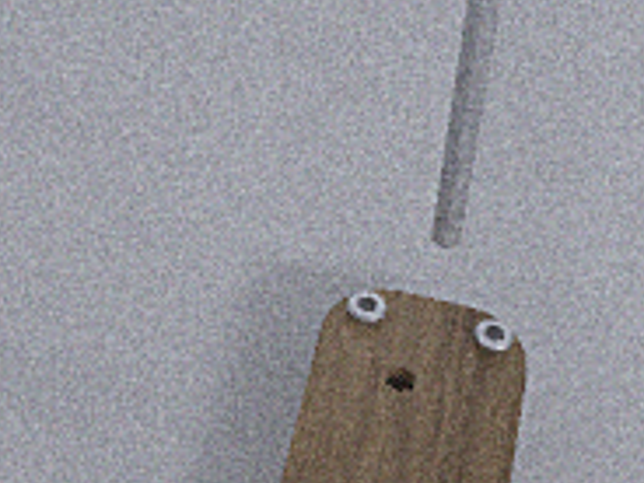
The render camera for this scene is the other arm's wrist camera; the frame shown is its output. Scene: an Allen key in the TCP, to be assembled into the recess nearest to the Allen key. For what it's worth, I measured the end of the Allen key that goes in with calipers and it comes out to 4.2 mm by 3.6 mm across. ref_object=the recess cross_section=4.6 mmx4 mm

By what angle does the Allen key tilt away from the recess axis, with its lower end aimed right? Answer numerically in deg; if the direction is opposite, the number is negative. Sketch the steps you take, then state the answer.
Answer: Lower end at (446, 238)
30 mm back along its center line: (476, 51)
If it were straight, that would be at (494, 51)
The difference has a component of 17.8 px left
At about 9.0 px/mm, that's 17.8 / 9.0 = 2.0 mm
Its rear end leans asin(2.0 / 30) = 4° that way, so its lower end points right
So: 4
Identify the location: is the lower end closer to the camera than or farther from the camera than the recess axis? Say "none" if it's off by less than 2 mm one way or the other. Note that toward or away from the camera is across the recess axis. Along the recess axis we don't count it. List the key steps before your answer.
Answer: Lower end at (446, 238), recess at (401, 379)
Gap along the axis ≈ 27.2 mm
Pushed straight in, it lands at (410, 377)
Its miss has a component of 4.7 px farther from the camera
Scale that way ≈ 5.55 px/mm
Offset = 4.7 / 5.55 = 0.8 mm
So: none
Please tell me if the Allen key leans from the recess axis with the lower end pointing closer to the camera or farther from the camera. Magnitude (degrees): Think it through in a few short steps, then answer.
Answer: If it were straight, the Allen key would be seen about 46° from end-on
It's seen about 44° from end-on
Its rear end leans 46 - 44 = 2° closer to the camera, so its lower end points farther from the camera
So: 2° farther
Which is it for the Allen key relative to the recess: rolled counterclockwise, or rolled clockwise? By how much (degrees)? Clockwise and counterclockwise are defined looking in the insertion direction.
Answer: Can't tell exactly from this view: somewhere between 9° clockwise and 26° counterclockwise. I'd look again from closer, or from another side.
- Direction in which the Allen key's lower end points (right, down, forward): [-0.02, 0.62, 0.78]
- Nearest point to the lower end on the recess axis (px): (436, 240)
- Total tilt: 4°
